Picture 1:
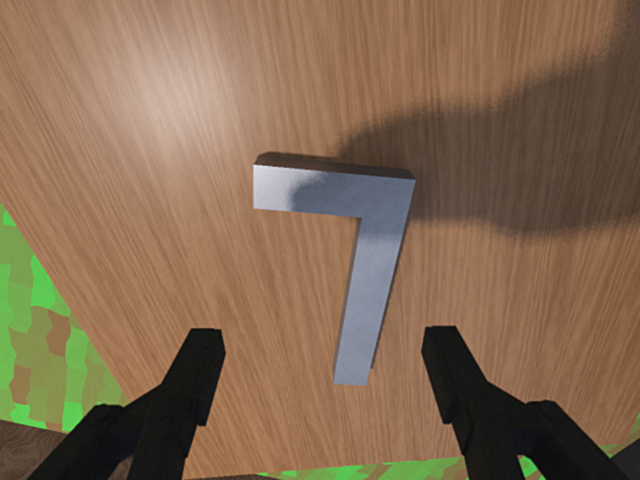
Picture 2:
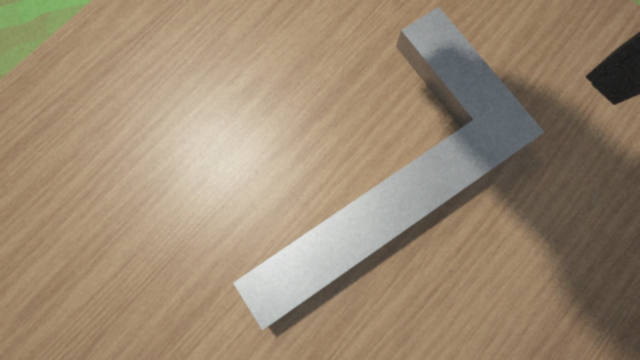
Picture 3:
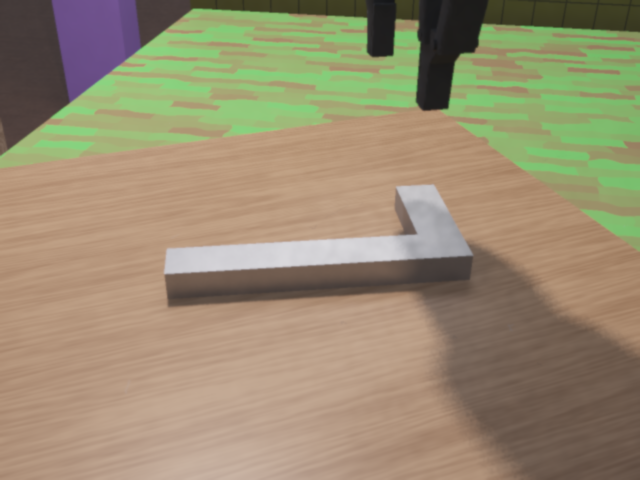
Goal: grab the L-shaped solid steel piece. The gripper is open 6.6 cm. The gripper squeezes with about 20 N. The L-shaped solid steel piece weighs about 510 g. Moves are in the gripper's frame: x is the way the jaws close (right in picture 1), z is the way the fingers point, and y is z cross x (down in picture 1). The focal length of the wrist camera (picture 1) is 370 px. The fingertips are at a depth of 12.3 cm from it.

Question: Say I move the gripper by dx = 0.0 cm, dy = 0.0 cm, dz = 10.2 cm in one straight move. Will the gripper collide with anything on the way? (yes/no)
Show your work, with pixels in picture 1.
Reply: Path of the gripper's tip: [323, 339] to [321, 207]
Height above the table: 9.1 cm to -1.1 cm
After 7.6 cm, a finger hits the L-shaped solid steel piece at [391, 218].
Answer: yes

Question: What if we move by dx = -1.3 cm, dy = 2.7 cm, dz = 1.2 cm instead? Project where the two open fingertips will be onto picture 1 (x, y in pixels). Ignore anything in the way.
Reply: [207, 367] and [373, 365]

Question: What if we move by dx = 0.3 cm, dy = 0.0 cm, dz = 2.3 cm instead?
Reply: [244, 296] and [415, 294]

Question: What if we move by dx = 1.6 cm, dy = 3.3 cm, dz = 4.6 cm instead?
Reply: [287, 317] and [423, 316]

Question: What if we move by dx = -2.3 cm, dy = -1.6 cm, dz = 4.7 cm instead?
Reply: [189, 231] and [346, 229]
